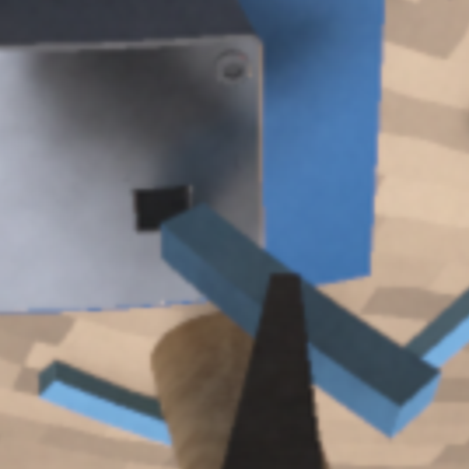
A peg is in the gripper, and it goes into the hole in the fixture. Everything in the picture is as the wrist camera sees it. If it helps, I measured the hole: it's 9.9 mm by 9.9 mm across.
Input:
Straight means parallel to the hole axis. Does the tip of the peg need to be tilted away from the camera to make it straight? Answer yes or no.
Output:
yes
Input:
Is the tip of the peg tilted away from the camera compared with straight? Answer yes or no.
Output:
no
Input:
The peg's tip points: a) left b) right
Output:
a
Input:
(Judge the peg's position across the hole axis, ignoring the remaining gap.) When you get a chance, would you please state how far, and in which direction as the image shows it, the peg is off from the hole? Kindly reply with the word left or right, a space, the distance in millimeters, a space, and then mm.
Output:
right 3 mm
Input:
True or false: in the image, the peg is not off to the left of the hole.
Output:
True
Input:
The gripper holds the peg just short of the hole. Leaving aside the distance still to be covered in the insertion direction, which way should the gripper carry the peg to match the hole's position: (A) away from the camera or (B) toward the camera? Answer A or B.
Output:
B
